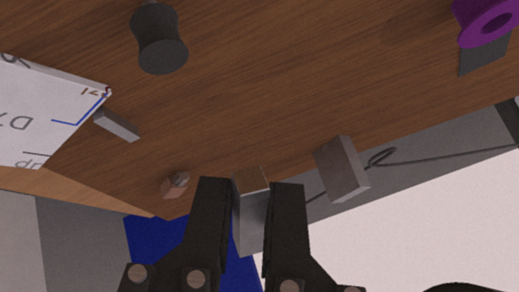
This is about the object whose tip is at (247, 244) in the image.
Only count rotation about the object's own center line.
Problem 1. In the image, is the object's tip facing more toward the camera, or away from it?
away
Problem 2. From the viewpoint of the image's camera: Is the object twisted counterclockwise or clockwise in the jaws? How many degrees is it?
22° counterclockwise
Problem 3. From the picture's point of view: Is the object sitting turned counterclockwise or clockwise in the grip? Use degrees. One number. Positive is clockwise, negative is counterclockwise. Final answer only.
-22
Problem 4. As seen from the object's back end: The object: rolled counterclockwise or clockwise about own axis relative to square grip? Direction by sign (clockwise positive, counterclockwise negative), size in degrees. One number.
-22
